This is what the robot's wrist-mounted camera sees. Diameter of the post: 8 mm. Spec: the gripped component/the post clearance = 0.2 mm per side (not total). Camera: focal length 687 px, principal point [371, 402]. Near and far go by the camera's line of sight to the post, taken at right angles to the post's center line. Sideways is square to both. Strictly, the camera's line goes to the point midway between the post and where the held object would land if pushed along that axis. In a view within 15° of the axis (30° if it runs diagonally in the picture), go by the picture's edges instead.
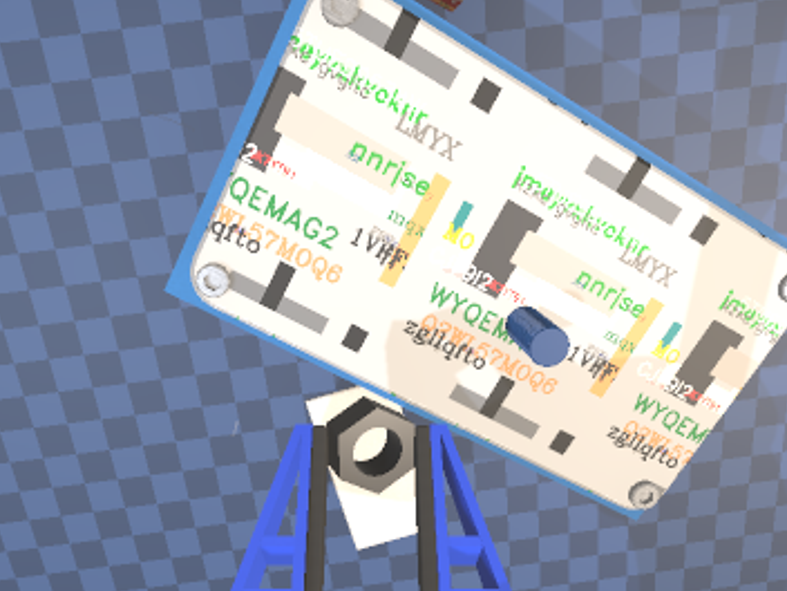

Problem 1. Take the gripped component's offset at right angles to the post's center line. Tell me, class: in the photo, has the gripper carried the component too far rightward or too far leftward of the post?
It has carried it too far leftward.
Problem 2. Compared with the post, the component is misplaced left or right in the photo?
Left
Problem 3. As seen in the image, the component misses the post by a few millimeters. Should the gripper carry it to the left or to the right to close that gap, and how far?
To the right, 36.1 mm
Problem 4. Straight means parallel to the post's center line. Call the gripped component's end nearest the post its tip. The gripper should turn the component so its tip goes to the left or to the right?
So the tip goes to the right.
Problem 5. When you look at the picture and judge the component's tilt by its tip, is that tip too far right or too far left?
The tip is too far left.
